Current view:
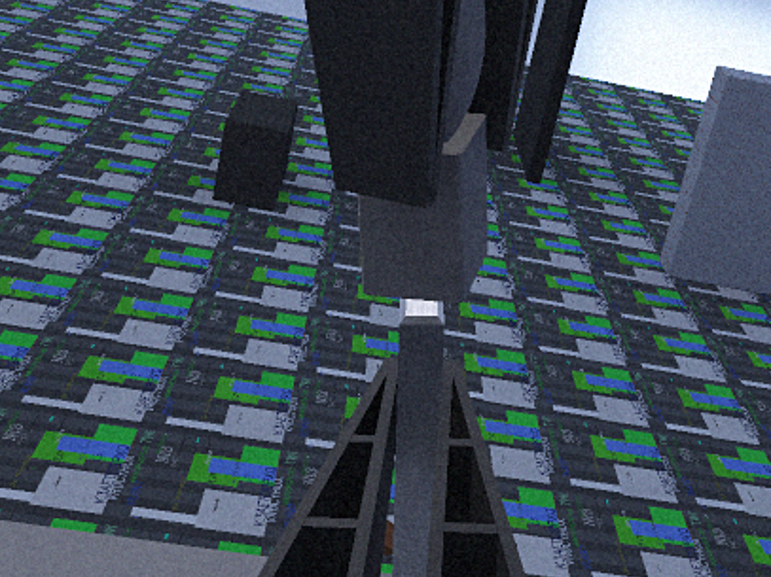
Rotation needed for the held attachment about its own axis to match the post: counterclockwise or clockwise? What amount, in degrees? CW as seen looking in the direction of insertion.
counterclockwise, 14.9°

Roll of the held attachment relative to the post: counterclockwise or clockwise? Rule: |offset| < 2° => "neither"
clockwise

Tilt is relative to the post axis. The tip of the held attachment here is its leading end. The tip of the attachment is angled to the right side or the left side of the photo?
It is angled to the right side.

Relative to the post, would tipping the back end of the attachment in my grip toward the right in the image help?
Yes

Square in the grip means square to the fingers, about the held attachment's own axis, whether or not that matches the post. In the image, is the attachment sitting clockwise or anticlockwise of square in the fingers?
anticlockwise

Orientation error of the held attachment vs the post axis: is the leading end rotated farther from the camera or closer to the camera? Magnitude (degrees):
farther, 0.9°

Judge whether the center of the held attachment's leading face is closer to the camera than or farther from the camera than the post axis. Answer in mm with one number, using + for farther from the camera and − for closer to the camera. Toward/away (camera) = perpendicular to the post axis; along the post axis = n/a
-10.8

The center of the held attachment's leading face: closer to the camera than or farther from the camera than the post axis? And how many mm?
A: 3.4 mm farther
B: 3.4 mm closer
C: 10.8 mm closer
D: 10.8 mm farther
C

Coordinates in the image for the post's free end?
[421, 304]

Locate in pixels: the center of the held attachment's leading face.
[427, 272]

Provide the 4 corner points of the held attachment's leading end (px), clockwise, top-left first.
[395, 243], [489, 250], [463, 305], [360, 296]

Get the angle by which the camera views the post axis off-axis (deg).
62.6°

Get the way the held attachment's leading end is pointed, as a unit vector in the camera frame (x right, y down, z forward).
[0.01, 0.95, 0.31]

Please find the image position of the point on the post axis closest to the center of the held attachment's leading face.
[424, 237]

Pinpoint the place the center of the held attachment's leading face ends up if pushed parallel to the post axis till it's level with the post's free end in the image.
[425, 343]
